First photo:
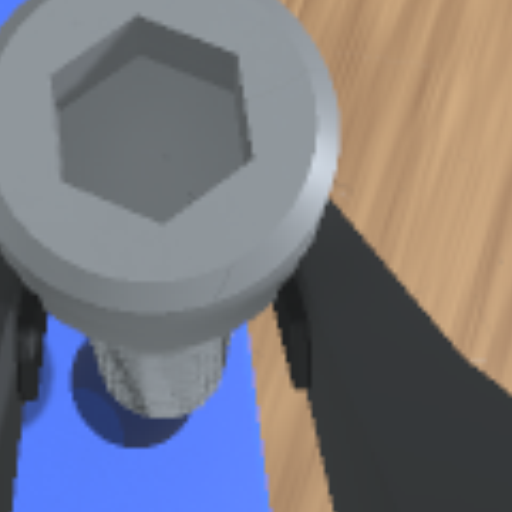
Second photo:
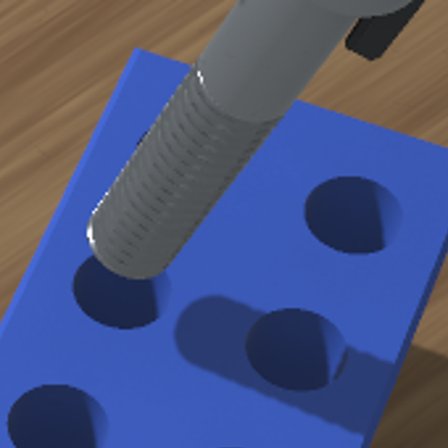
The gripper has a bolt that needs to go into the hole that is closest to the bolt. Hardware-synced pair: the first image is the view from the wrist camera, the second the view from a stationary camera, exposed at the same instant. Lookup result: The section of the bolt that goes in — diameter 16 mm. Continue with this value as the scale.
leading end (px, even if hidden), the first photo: [162, 354]
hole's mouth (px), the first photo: [134, 381]
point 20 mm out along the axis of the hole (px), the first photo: [165, 352]
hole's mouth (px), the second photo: [122, 288]
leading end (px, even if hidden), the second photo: [130, 240]
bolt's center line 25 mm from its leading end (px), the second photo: [190, 156]
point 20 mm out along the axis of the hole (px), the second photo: [143, 217]
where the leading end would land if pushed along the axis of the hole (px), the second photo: [115, 290]
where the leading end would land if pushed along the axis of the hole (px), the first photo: [140, 375]

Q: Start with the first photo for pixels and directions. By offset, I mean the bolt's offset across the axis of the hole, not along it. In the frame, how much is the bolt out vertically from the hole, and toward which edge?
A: 0.9 mm, toward the top edge

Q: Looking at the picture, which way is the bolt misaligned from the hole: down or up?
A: Up

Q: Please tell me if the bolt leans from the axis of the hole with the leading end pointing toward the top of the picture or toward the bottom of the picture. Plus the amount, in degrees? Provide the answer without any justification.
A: up, 2°

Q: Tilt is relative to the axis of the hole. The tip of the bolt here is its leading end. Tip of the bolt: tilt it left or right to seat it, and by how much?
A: Left by 12°

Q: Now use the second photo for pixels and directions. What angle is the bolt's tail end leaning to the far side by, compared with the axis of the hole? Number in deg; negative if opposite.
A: -1
